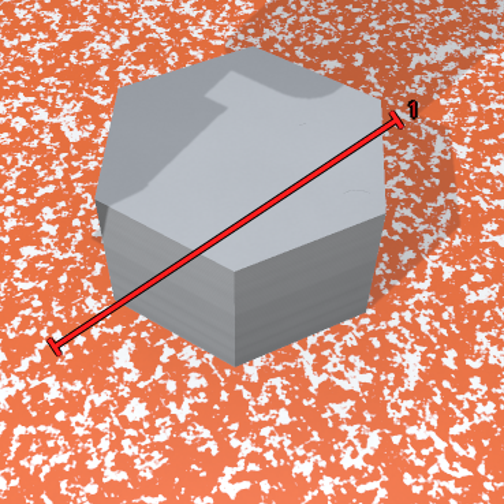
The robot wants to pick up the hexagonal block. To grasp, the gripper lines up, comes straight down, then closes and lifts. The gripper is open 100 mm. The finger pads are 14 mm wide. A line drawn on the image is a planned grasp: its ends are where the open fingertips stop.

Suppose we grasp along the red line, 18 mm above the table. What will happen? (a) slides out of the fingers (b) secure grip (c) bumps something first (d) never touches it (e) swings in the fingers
b
